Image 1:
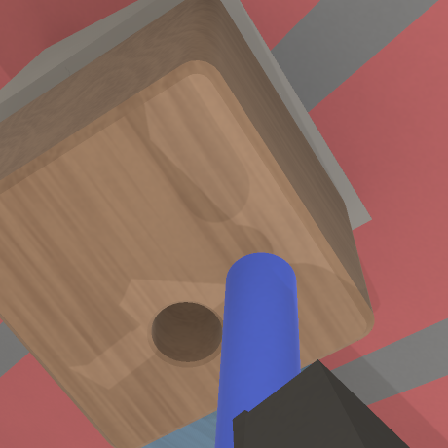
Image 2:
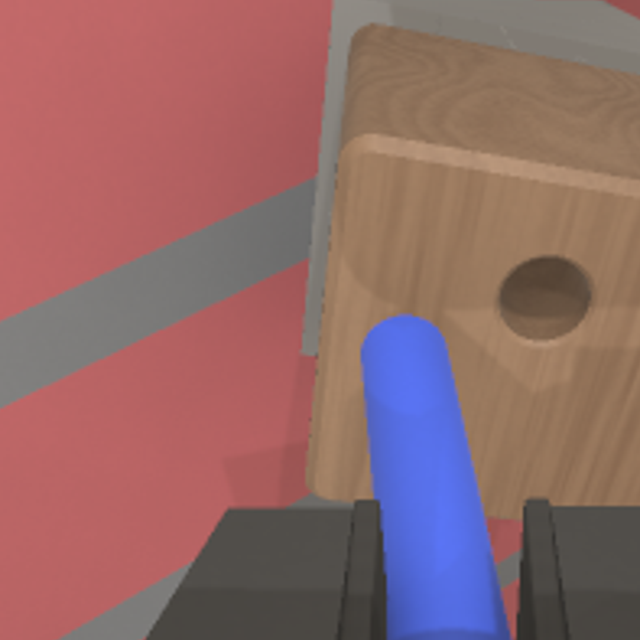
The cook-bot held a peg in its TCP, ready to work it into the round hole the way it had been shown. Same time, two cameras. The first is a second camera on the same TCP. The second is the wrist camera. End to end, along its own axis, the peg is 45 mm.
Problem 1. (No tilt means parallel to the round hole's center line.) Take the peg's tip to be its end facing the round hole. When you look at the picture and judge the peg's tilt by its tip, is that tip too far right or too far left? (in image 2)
The tip is too far left.

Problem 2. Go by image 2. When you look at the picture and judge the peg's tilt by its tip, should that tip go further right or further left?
The tip should go further right.

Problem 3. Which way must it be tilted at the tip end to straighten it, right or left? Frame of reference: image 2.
right

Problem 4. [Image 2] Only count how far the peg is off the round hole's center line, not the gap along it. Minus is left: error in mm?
-13.8 mm

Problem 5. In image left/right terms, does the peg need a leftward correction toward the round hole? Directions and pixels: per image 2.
No

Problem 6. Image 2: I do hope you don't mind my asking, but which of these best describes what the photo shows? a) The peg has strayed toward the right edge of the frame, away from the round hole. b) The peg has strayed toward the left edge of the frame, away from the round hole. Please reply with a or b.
b
